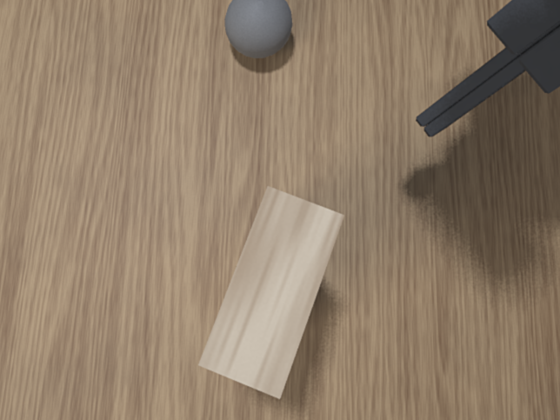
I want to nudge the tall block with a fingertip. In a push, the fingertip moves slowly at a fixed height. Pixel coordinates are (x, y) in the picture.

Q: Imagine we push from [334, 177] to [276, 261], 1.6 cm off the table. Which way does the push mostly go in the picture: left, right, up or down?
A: down

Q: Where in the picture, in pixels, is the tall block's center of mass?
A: [261, 288]

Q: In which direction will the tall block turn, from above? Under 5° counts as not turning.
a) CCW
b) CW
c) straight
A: c
